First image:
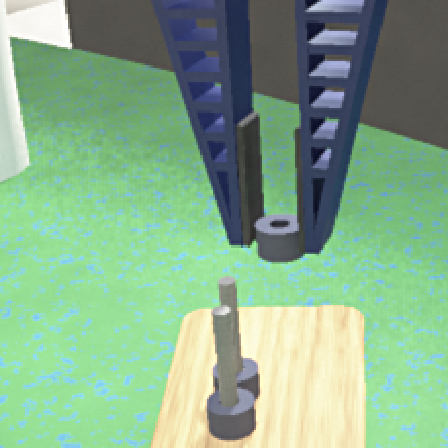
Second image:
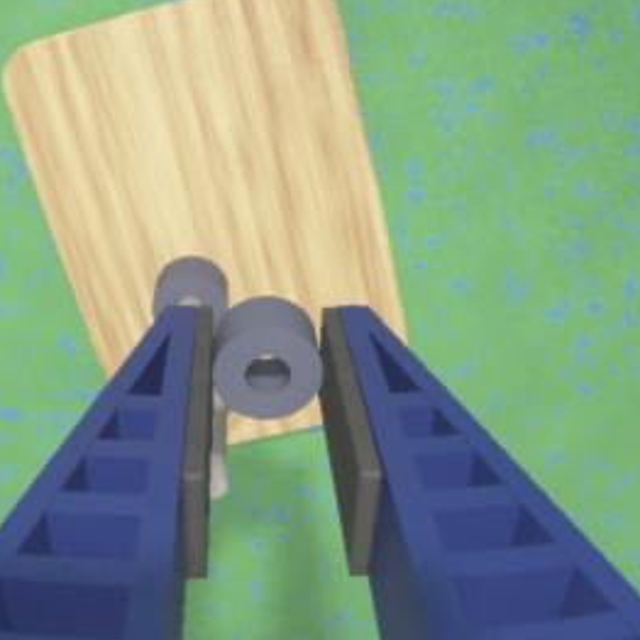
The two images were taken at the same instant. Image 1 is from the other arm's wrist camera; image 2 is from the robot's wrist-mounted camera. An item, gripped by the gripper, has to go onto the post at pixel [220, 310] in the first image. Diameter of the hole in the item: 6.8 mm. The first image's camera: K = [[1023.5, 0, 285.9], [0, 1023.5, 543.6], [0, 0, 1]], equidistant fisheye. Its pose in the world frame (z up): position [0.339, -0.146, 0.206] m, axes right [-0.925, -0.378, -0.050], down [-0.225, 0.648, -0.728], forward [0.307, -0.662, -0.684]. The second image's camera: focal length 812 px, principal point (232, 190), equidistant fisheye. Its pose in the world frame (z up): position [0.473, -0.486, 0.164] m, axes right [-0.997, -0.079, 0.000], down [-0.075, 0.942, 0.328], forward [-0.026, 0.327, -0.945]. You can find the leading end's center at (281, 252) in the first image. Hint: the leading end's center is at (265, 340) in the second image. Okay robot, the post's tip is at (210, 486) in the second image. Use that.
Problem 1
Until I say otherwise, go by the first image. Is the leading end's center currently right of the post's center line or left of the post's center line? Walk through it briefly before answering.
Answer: Leading end at (281, 252), post at (220, 310)
Gap along the axis ≈ 4.4 mm
Pushed straight on, it lands at (282, 263)
Its miss has a component of 65.2 px right
Scale that way ≈ 3.14 px/mm
Offset = 65.2 / 3.14 = 20.8 mm
Answer: right
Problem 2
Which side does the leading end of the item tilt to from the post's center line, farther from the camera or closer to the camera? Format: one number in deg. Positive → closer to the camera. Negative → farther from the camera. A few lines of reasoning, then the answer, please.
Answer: Leading end at (281, 252)
10 mm back along its center line: (279, 225)
If it were straight, that would be at (280, 225)
The difference has a component of 0.0 px farther from the camera
At about 1.31 px/mm, that's 0.0 / 1.31 = 0.0 mm
Its tail end leans asin(0.0 / 10) = 0° that way
Answer: 0
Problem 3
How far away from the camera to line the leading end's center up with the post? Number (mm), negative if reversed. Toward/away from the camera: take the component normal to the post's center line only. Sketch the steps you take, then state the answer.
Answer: The first image: leading end at (281, 252), post at (220, 310)
The second image: leading end at (265, 340), post at (210, 486)
Let g be the gap along the axis, d the offset away from the first image's camera, and s the offset to the right in the first image
s ≈ 20.7 mm
In the first image it looks 17.2 mm out along the axis: 0.87 g + 0.5 d - 0.02 s = 17.2
In the second image it looks -23.1 mm out along the axis: 0.64 g - 0.7 d - 0.31 s = -23.1
Solving: g = 4.3 mm, d = 27.8 mm
Answer: -27.8
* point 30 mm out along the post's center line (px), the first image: (211, 222)
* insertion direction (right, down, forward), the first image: [0.05, 0.73, 0.68]
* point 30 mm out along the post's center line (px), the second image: (206, 607)
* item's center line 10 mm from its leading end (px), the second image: (267, 374)
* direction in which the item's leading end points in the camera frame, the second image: [0.00, -0.33, 0.95]
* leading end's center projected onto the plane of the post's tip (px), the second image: (264, 327)
